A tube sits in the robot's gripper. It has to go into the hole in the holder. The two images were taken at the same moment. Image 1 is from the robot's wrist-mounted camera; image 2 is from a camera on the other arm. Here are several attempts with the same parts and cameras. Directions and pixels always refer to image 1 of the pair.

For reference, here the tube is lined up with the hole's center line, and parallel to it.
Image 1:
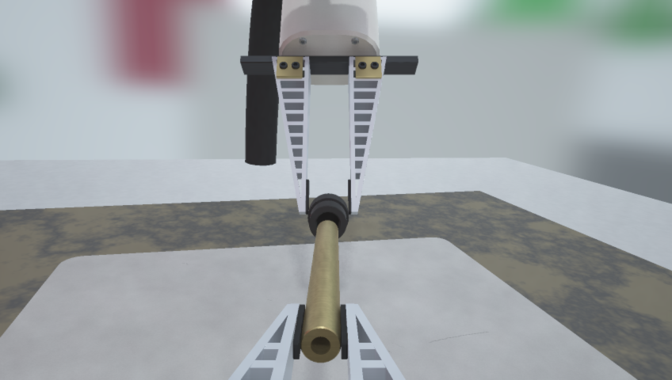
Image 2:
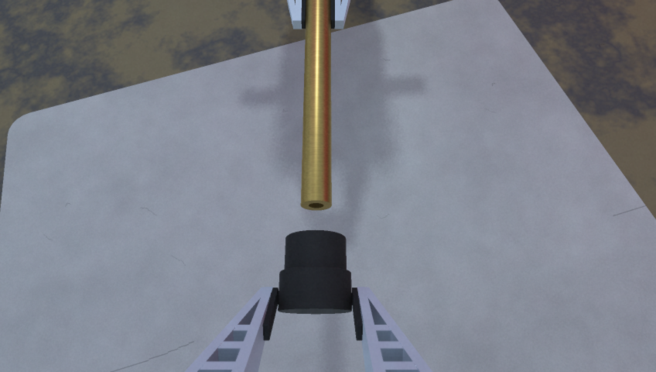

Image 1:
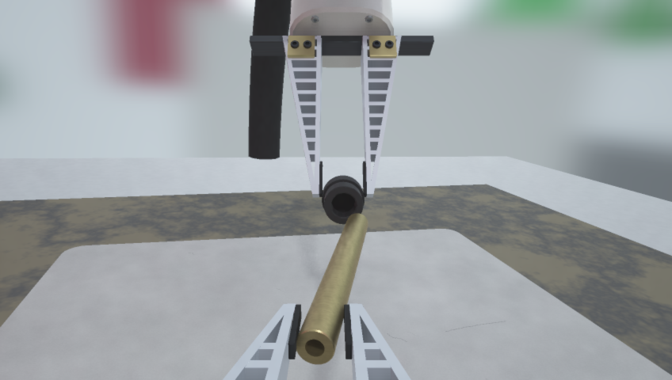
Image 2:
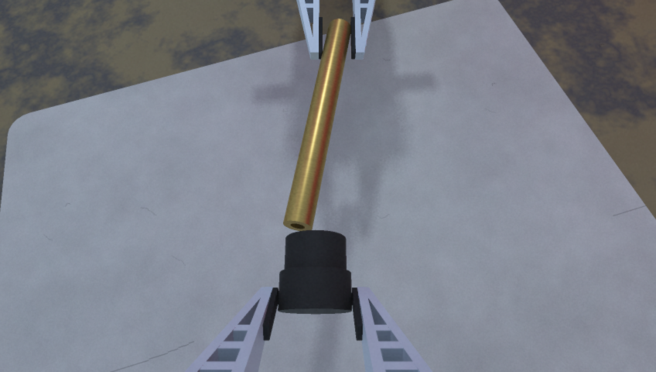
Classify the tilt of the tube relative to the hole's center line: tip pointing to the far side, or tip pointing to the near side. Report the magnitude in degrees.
1 degree to the near side
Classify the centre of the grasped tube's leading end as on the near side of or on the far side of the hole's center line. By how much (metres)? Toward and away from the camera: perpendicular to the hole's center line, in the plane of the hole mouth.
0.009 m to the far side
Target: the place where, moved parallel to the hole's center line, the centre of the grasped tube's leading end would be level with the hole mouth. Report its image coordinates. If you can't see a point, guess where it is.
[356, 219]

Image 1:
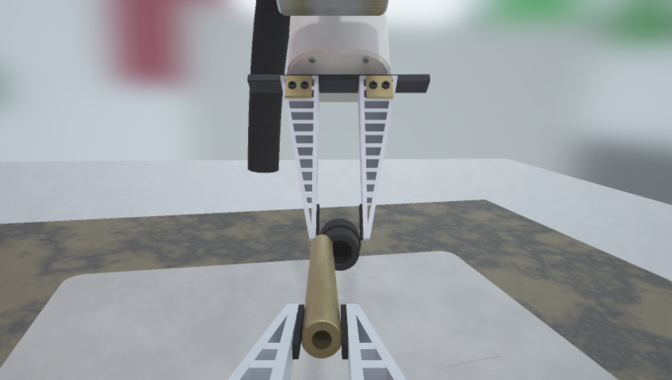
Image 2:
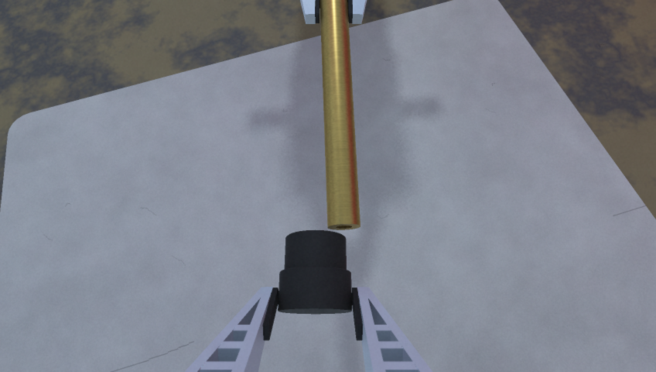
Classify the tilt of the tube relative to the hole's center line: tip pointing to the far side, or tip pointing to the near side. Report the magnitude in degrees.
5 degrees to the far side
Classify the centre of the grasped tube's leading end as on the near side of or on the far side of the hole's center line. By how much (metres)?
0.005 m to the near side
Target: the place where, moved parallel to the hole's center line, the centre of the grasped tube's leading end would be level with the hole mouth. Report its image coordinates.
[321, 243]
